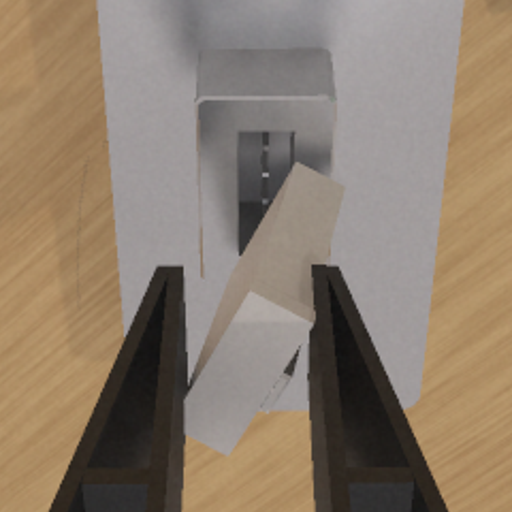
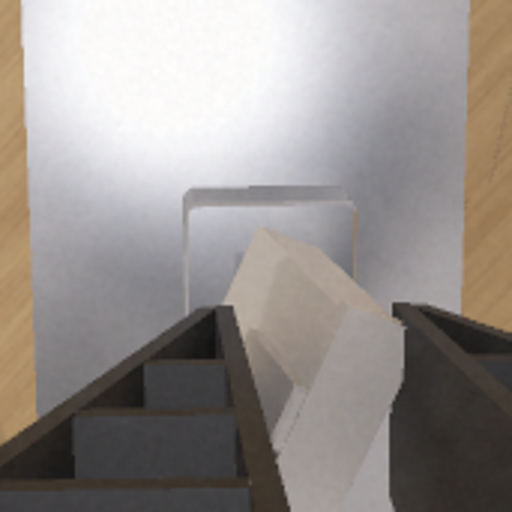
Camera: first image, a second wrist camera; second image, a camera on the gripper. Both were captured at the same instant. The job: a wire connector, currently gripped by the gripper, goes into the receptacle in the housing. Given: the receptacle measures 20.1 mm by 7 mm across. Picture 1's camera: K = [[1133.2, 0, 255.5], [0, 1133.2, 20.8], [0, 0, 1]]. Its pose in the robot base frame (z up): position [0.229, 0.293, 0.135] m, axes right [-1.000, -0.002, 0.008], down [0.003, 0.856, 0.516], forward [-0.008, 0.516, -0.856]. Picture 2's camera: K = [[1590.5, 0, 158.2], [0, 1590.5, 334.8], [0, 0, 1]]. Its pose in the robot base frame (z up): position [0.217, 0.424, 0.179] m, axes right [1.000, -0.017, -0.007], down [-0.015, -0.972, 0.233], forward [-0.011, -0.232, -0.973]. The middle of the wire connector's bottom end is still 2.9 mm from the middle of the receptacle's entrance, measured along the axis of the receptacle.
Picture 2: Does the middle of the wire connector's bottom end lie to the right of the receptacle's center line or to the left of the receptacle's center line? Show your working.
Leading end at (246, 327), receptacle at (270, 351)
Gap along the axis ≈ 2.9 mm
Pushed straight in, it lands at (244, 320)
Its miss has a component of 26.7 px to the left
Scale that way ≈ 10.05 px/mm
Offset = 26.7 / 10.05 = 2.7 mm
Final answer: Left
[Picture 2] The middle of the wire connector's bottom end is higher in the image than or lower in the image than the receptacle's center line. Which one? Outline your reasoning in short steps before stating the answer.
Leading end at (246, 327), receptacle at (270, 351)
Gap along the axis ≈ 2.9 mm
Pushed straight in, it lands at (244, 320)
Its miss has a component of 30.8 px toward the top of the picture
Scale that way ≈ 9.77 px/mm
Offset = 30.8 / 9.77 = 3.2 mm
Final answer: Higher
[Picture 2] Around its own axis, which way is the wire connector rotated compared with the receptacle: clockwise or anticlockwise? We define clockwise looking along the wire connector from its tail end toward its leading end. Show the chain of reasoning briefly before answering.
Across its leading end, its midline runs from (205, 416) to (287, 235)
Matched to the receptacle, that would run from (244, 420) to (247, 229)
So it's rolled about 24° clockwise
Final answer: Clockwise
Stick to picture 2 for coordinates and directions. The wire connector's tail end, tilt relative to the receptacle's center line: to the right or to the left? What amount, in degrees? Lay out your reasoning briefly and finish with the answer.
Leading end at (246, 327)
20 mm back along its center line: (307, 404)
If it were straight, that would be at (256, 380)
The difference has a component of 51.4 px to the right
At about 11.67 px/mm, that's 51.4 / 11.67 = 4.4 mm
Its tail end leans asin(4.4 / 20) = 13° that way, so its leading end points to the left
Final answer: Right, 13°
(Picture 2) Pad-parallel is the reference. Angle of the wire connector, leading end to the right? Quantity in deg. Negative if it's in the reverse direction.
-13
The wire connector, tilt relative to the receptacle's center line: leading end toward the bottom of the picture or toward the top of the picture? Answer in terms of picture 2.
Up
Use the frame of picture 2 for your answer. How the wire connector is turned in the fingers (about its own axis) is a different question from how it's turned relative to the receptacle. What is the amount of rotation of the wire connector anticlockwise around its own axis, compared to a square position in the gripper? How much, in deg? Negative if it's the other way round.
-25
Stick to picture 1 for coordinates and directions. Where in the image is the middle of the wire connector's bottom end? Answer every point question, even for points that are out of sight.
(286, 230)
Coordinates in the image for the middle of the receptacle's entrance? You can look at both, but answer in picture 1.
(265, 196)
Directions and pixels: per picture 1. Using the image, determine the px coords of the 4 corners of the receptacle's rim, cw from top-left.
(237, 131), (295, 131), (291, 255), (238, 256)
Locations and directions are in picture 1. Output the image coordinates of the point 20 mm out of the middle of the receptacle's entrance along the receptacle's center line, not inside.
(268, 313)
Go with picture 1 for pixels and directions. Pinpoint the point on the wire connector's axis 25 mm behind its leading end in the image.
(242, 365)
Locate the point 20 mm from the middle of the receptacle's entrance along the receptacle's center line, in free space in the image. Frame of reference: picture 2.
(284, 407)
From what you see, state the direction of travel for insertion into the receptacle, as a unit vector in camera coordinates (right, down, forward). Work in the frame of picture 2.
[0.01, -0.23, 0.97]
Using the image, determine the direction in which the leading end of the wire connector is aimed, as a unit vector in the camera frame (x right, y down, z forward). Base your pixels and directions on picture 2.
[-0.21, -0.34, 0.92]
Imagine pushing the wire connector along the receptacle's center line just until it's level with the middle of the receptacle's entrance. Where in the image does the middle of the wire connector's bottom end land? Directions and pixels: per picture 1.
(286, 215)
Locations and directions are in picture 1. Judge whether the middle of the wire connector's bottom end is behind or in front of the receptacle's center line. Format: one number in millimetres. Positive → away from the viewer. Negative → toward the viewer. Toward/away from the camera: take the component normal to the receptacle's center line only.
3.3
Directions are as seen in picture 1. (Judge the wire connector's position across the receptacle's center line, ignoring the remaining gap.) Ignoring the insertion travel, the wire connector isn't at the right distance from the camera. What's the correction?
Bring it closer to the camera.
